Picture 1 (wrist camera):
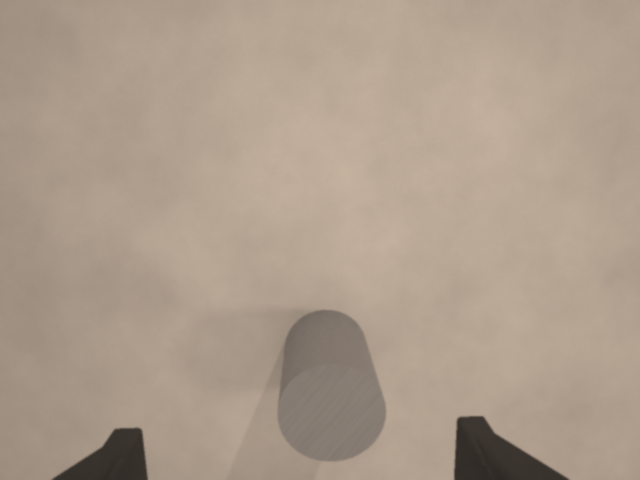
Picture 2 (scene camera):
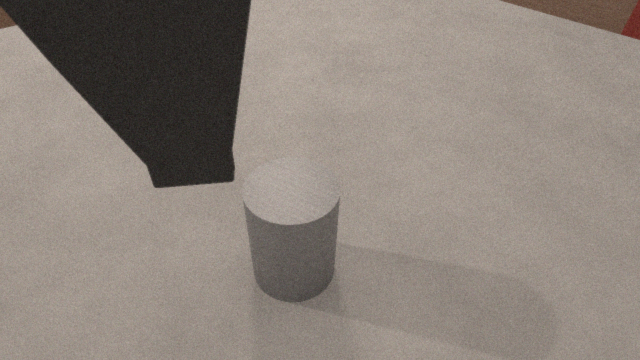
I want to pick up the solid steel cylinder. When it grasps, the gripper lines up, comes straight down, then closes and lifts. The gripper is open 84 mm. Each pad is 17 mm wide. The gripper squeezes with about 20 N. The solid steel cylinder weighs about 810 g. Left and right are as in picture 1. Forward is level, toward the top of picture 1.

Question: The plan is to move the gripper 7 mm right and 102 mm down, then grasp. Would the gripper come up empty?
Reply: Yes.

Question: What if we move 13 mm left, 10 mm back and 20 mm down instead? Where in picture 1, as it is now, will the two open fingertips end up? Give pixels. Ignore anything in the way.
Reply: (130, 443) and (392, 434)
